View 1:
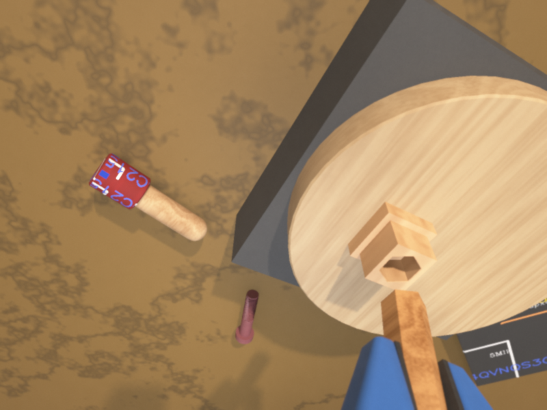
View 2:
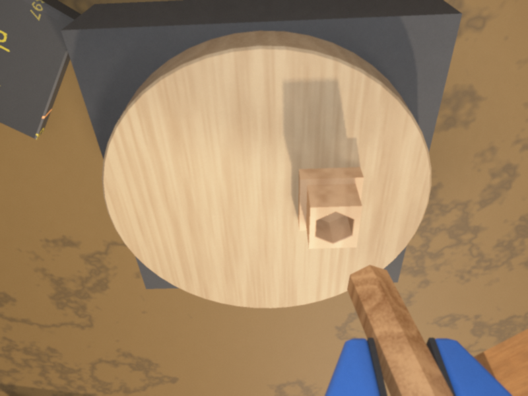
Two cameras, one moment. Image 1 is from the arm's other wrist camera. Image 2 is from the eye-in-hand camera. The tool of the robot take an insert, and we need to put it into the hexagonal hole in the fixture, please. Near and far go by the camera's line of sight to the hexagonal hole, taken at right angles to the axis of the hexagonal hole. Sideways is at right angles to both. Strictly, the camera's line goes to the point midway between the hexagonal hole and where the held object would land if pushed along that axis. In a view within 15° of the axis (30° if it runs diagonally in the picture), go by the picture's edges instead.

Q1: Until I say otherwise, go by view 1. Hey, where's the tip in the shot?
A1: (402,303)
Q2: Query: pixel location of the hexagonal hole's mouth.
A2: (400,269)
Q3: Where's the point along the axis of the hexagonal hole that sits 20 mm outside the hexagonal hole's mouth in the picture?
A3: (419,331)
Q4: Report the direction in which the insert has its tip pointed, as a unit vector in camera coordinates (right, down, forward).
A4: [0.14, -0.54, 0.83]
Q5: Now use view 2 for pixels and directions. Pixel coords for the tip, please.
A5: (366,279)
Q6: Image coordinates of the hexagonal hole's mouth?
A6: (334,228)
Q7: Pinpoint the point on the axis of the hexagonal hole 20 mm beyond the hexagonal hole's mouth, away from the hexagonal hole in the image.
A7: (346,287)
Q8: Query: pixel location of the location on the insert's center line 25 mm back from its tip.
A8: (412,377)
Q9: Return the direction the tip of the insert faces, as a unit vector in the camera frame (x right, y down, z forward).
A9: [-0.16, -0.61, 0.78]
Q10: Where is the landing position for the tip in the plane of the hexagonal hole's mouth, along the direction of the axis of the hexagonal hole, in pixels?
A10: (355,234)
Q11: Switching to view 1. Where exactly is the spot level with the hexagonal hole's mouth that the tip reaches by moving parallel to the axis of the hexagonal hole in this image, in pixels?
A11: (389,257)
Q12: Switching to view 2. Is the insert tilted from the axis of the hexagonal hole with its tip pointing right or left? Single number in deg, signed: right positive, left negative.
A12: -9
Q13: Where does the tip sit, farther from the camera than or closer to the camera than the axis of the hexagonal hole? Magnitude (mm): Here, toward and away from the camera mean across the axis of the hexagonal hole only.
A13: farther, 4 mm
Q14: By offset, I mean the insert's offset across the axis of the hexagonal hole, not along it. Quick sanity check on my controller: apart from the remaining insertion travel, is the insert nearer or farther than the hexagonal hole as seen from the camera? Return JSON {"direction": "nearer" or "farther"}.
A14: {"direction": "farther"}
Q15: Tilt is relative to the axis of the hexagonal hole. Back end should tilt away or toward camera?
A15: toward
